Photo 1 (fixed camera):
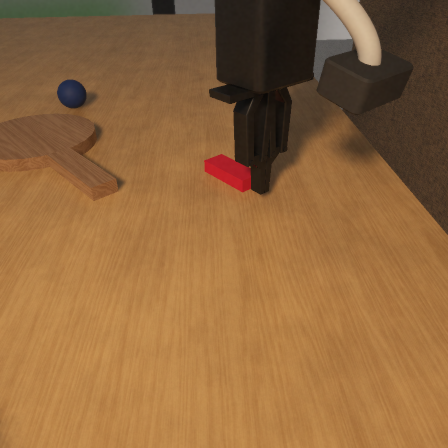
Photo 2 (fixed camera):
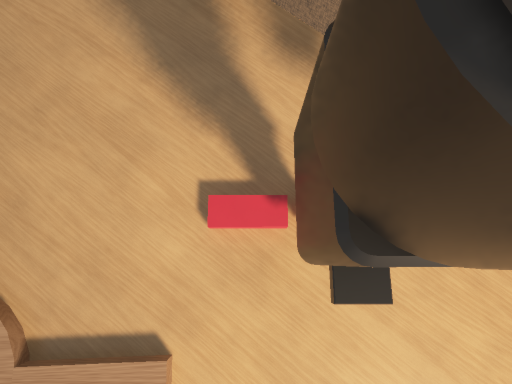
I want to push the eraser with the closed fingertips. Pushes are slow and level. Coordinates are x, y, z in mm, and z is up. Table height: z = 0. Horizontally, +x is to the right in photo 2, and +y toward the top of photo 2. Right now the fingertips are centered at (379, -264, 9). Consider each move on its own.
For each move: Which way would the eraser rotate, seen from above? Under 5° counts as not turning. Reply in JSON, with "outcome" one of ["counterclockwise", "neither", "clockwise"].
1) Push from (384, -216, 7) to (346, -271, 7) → {"outcome": "clockwise"}
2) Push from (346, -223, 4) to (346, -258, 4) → {"outcome": "clockwise"}
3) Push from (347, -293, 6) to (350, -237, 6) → {"outcome": "counterclockwise"}
